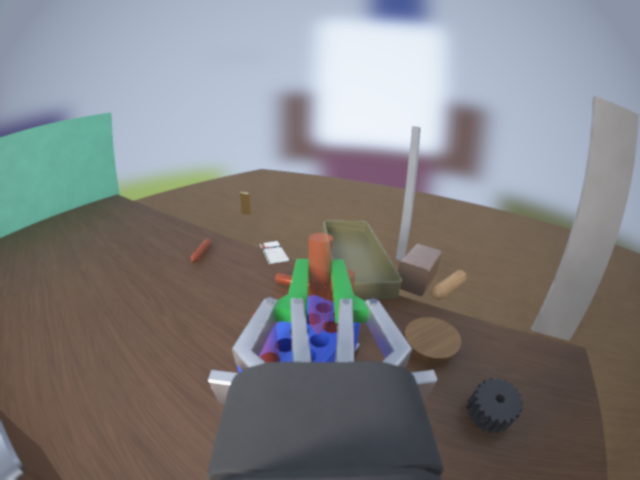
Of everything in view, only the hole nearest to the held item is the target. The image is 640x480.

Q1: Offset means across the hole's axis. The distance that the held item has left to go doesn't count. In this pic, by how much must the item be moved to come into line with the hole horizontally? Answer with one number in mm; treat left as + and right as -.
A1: -1.3 mm
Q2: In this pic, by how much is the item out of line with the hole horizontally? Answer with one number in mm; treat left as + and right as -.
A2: +1.3 mm
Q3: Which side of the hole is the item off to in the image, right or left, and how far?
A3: Left, 1.3 mm
